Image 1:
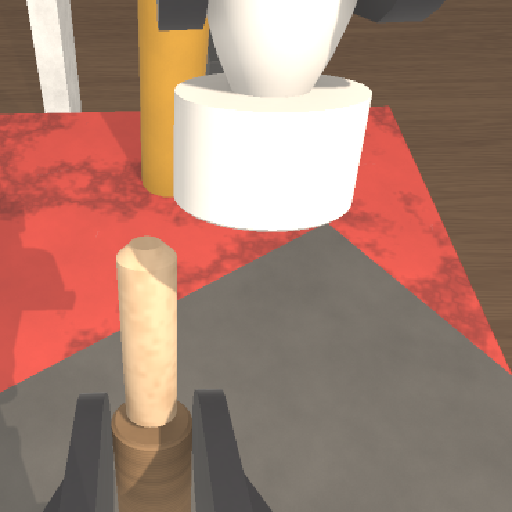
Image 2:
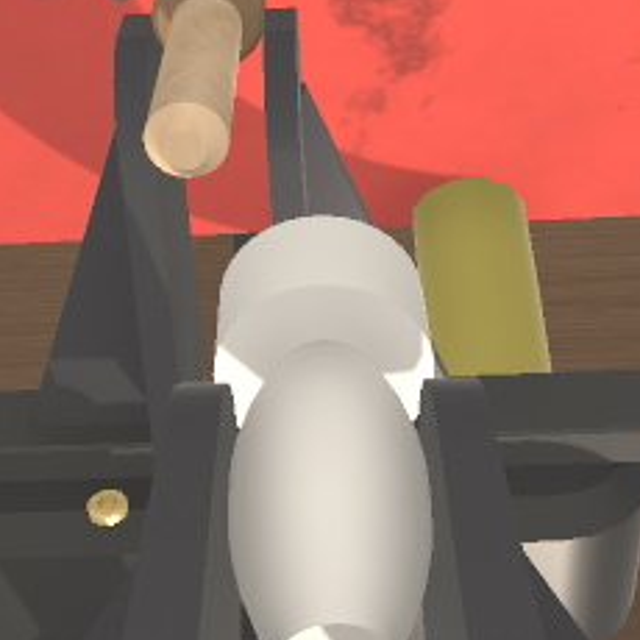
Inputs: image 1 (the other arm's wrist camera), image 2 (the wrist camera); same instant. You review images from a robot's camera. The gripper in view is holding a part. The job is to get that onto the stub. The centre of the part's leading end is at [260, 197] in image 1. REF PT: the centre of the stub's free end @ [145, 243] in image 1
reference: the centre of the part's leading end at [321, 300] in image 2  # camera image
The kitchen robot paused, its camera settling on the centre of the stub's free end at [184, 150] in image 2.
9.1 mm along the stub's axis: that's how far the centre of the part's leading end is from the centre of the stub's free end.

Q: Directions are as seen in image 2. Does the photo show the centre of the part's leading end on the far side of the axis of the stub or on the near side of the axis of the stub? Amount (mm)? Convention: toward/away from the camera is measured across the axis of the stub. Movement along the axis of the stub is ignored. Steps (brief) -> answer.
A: Image 2: leading end at [321, 300], stub at [184, 150]
Image 1: leading end at [260, 197], stub at [145, 243]
Let g be the gap along the axis, d the offset away from image 2's camera, and s the offset to the right in image 2
s ≈ 12.3 mm
In image 2 it looks 10.1 mm out along the axis: 0.49 g + 0.86 d - 0.11 s = 10.1
In image 1 it looks 4.0 mm out along the axis: 0.9 g - 0.43 d - 0.06 s = 4.0
Solving: g = 9.1 mm, d = 8.1 mm
=> far side, 8.1 mm
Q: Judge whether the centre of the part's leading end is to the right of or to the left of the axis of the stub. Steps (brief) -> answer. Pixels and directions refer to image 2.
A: Leading end at [321, 300], stub at [184, 150]
Gap along the axis ≈ 9.1 mm
Pushed straight on, it lands at [319, 239]
Its miss has a component of 141.3 px right
Scale that way ≈ 11.47 px/mm
Offset = 141.3 / 11.47 = 12.3 mm
=> right
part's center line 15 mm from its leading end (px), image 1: [276, 22]
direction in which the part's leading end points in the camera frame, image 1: [0.02, 0.83, 0.55]
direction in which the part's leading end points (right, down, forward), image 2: [-0.02, -0.54, 0.84]
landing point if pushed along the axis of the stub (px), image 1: [253, 279]
